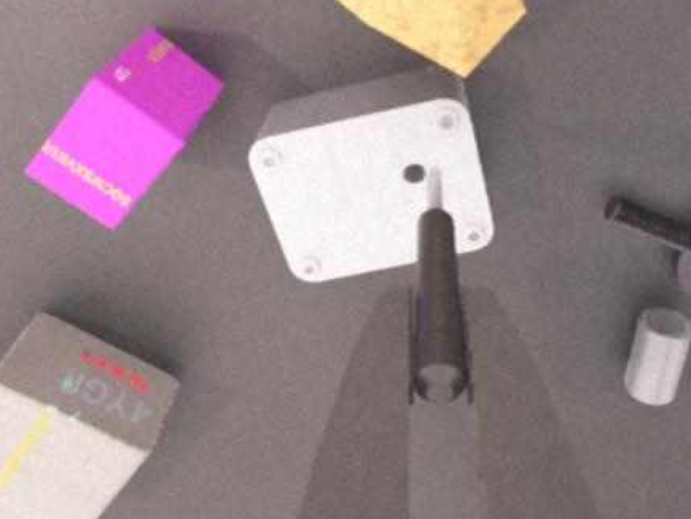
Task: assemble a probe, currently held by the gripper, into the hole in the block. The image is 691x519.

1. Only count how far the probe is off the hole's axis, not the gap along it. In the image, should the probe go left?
Yes

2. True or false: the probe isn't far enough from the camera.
True

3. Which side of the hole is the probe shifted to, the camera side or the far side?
The camera side, 5 mm.

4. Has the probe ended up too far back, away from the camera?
No
